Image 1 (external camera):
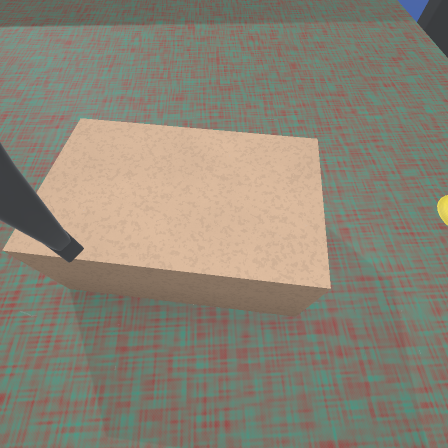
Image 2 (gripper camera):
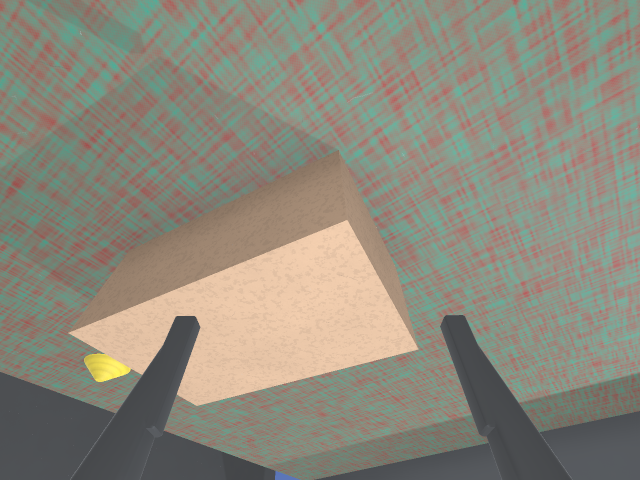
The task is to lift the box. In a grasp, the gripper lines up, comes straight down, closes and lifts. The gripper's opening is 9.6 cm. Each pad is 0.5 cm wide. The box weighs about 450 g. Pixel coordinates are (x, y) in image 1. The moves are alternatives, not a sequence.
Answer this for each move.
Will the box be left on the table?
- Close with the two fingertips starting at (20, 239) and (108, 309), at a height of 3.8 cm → Yes
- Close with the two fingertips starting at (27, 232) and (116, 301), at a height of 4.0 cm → Yes
